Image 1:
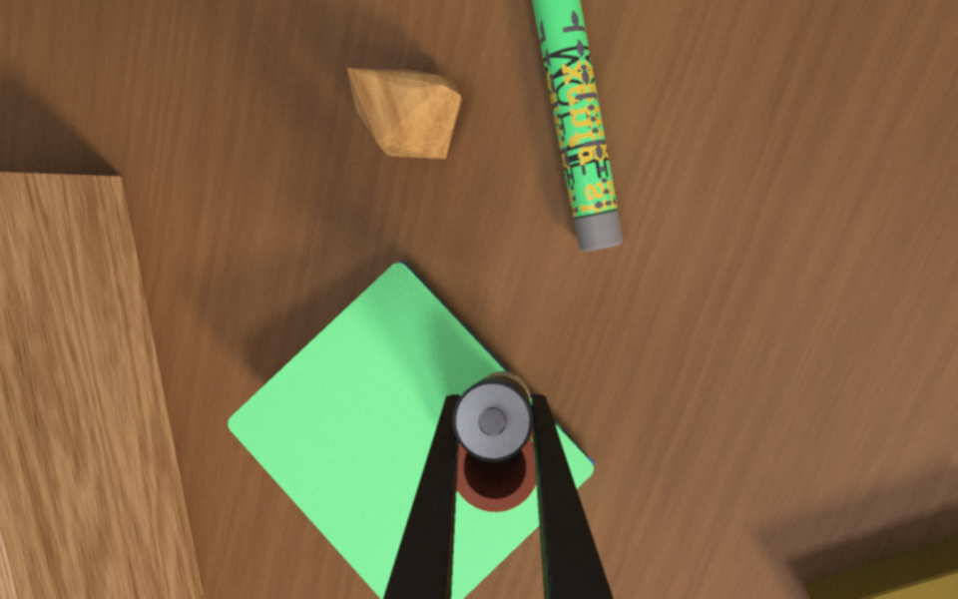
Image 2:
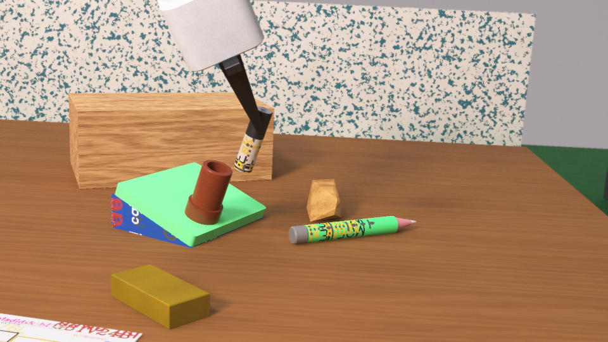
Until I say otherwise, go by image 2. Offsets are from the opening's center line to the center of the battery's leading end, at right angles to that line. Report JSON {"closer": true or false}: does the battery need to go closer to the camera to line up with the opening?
{"closer": true}

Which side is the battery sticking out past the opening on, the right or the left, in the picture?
right

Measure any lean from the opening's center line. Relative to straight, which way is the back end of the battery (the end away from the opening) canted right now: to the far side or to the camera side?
Far side

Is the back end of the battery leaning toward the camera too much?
No

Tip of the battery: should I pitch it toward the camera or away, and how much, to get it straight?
Away, 3°
